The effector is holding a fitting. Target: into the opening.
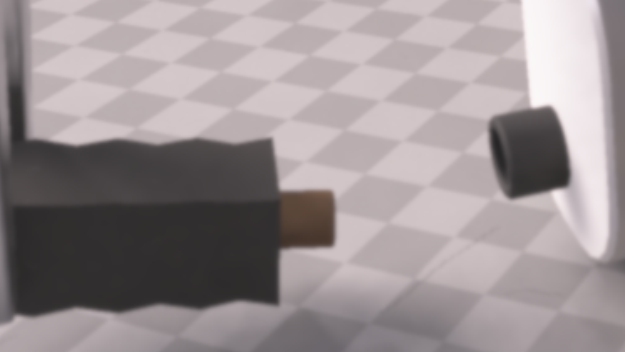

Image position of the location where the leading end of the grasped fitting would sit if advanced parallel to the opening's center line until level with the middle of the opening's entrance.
[505, 181]
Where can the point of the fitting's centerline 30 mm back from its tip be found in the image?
[47, 226]
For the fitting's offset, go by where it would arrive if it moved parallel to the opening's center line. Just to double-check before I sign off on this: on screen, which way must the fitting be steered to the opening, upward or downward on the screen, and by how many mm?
Upward, 3 mm
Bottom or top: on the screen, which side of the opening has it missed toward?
bottom
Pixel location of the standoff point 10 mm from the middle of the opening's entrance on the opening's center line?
[416, 176]
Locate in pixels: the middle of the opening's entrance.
[499, 158]
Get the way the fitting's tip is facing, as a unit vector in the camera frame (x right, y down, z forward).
[0.94, -0.02, 0.33]
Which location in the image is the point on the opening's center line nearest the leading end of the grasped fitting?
[327, 194]
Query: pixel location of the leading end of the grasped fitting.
[333, 218]
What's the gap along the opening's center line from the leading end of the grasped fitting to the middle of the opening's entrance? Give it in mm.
20 mm
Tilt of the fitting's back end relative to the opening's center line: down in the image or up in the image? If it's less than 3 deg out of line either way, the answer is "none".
up
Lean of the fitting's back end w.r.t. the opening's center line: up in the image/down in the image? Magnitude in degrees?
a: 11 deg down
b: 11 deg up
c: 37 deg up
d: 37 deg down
b
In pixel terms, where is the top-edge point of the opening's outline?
[492, 129]
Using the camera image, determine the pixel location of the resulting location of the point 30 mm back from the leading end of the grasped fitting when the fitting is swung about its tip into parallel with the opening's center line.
[54, 278]
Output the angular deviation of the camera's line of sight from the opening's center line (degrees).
79 deg
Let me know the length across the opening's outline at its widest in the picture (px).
60 px
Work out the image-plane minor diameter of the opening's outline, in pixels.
12 px
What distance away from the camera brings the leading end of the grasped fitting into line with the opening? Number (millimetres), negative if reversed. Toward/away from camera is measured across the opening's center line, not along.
1
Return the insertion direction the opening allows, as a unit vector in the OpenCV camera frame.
[0.93, -0.21, 0.31]
